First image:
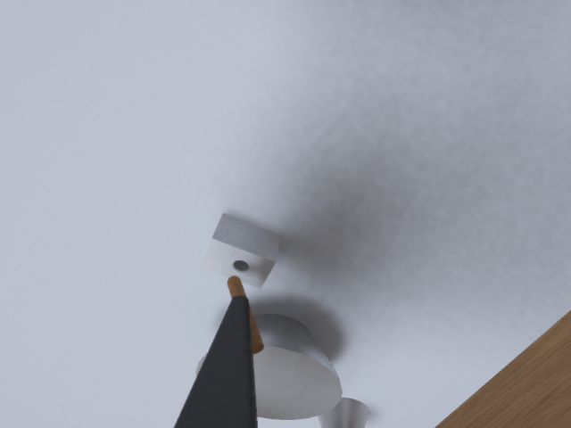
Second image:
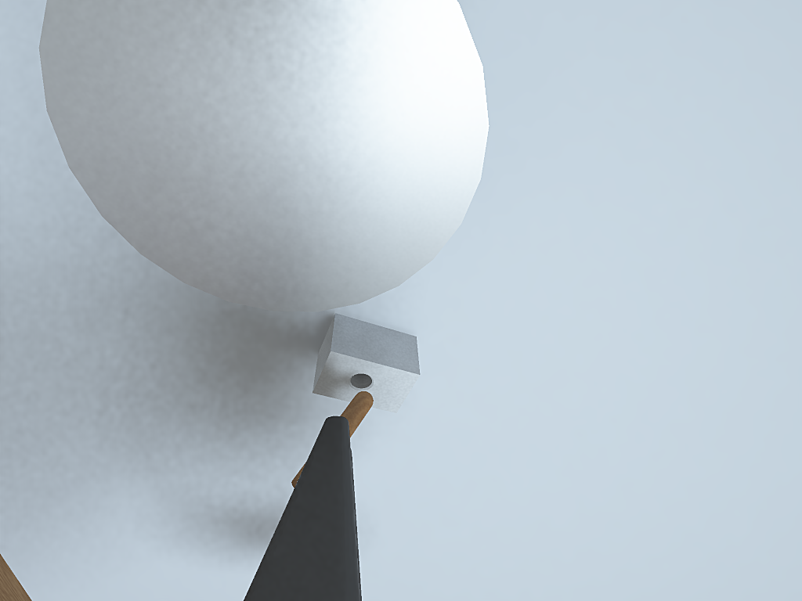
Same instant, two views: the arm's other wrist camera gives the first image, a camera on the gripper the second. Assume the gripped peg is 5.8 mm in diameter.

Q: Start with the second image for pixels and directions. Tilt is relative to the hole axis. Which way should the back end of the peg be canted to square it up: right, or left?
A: It should be canted right.
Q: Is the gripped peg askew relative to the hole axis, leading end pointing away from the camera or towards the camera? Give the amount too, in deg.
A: 0 degrees
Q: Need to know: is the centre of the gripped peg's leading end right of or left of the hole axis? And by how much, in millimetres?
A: 2 mm right
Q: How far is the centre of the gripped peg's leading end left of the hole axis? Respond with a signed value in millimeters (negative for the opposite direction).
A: -2
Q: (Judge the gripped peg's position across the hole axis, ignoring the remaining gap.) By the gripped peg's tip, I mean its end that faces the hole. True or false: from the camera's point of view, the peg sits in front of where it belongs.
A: True
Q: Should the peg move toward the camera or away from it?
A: away
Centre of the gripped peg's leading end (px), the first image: (232, 277)
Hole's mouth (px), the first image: (240, 266)
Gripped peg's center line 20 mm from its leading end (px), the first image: (245, 316)
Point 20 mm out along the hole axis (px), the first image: (229, 303)
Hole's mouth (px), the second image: (361, 382)
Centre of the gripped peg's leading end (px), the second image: (368, 394)
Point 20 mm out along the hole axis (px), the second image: (359, 436)
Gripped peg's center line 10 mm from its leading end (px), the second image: (351, 418)
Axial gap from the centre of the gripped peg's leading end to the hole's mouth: 6 mm
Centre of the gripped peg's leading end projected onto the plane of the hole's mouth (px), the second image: (368, 380)
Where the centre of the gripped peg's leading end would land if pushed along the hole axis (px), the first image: (235, 267)
